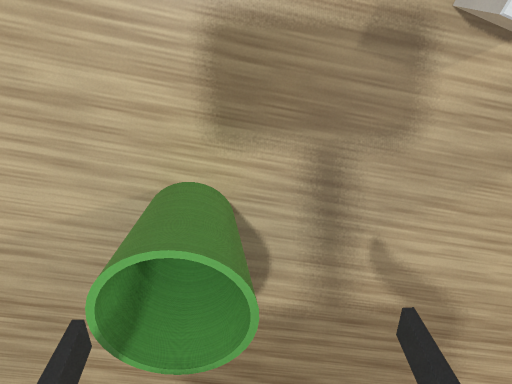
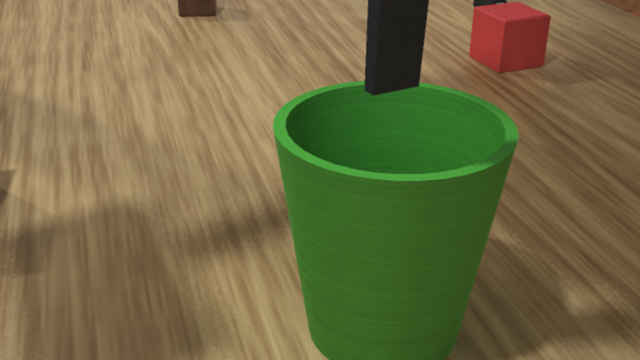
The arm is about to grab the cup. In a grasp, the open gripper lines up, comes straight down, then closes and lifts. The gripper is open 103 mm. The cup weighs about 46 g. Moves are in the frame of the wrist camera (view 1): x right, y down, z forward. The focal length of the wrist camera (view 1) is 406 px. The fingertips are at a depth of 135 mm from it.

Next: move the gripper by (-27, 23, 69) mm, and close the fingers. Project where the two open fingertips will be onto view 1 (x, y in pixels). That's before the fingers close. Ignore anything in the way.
(91, 330) and (297, 322)

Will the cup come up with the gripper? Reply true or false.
false

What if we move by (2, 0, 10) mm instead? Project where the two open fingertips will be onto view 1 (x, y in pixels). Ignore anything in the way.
(106, 323) and (395, 313)

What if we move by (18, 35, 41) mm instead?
(170, 382) and (406, 372)

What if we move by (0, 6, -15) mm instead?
(67, 372) and (416, 358)

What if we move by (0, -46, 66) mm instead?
(144, 193) and (352, 188)
